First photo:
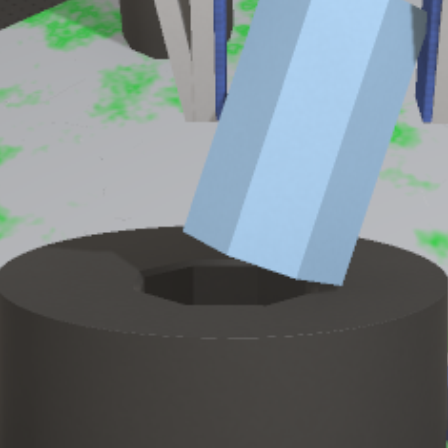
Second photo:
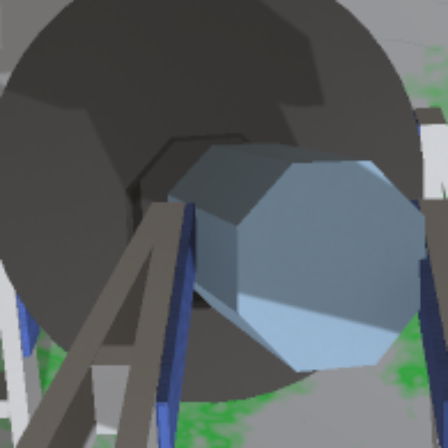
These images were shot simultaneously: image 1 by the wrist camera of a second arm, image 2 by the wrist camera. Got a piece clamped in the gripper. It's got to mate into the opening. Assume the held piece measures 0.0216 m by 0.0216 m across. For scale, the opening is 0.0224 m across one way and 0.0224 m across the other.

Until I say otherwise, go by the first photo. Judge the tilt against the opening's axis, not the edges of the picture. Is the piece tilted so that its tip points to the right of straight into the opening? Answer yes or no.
no
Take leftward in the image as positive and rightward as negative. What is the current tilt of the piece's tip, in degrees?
18°
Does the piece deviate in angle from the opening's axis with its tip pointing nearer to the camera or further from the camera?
Nearer
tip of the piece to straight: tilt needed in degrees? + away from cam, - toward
+3°
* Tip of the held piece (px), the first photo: (261, 252)
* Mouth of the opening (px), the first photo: (225, 280)
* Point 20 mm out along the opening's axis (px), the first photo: (225, 131)
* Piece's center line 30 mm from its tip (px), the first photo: (332, 39)
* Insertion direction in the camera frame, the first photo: [0.00, 1.00, 0.06]
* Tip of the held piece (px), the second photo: (244, 224)
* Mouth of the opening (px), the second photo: (211, 220)
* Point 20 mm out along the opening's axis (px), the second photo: (199, 251)
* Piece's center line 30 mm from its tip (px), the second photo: (314, 255)
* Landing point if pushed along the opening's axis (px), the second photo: (245, 218)
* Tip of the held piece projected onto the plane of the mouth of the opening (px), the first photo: (261, 280)
